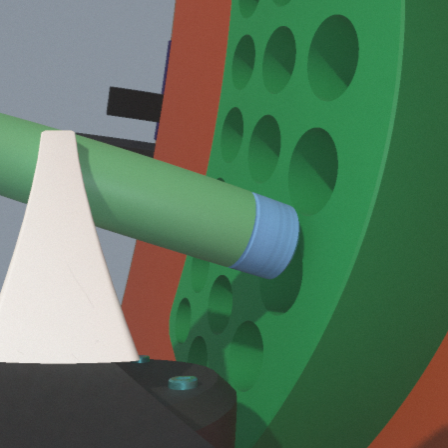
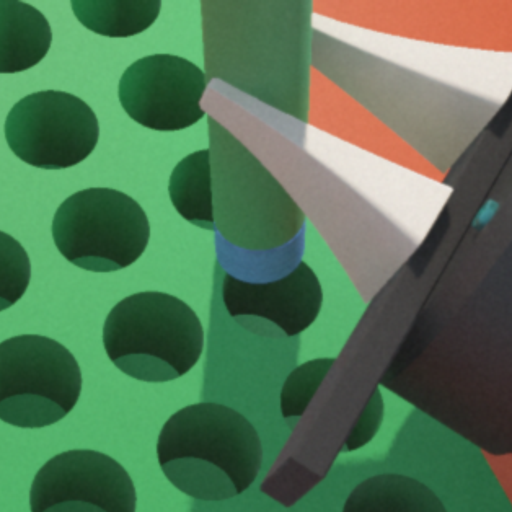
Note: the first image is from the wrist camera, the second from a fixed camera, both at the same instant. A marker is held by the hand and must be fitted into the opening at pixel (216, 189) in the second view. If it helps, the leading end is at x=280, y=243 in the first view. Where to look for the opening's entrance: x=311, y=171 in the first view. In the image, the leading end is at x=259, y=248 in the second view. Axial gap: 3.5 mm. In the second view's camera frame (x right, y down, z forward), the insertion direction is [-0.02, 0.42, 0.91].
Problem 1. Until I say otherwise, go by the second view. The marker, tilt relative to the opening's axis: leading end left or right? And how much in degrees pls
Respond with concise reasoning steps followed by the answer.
Leading end at x=259, y=248
50 mm back along its center line: x=257, y=87
If it were straight, that would be at x=307, y=106
The difference has a component of 52.8 px left
At about 5.72 px/mm, that's 52.8 / 5.72 = 9.2 mm
Its back end leans asin(9.2 / 50) = 11° that way, so its leading end points right
So: Right, 11°

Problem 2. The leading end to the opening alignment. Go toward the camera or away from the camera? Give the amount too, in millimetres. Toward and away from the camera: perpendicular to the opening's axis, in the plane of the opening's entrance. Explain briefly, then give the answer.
The second view: leading end at x=259, y=248, opening at x=216, y=189
The first view: leading end at x=280, y=243, opening at x=311, y=171
Let g be the gap along the axis, d the offset away from the second view's camera, and s the offset to the right in the second view
s ≈ 12.1 mm
In the second view it looks -9.8 mm out along the axis: 0.55 g + 0.84 d - 0.03 s = -9.8
In the first view it looks 3.9 mm out along the axis: 0.81 g - 0.44 d - 0.39 s = 3.9
Solving: g = 3.3 mm, d = -13.4 mm
So: Away, 13.4 mm

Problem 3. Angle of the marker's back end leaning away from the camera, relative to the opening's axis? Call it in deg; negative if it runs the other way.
2

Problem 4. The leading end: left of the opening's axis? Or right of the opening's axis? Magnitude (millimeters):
Right, 12.1 mm
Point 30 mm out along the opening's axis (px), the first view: x=197, y=151
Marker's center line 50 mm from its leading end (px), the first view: x=84, y=179
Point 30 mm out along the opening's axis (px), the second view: x=238, y=106
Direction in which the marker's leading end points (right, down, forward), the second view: [0.15, 0.49, 0.86]
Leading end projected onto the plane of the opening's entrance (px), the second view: x=256, y=257
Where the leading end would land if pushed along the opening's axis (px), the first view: x=291, y=244
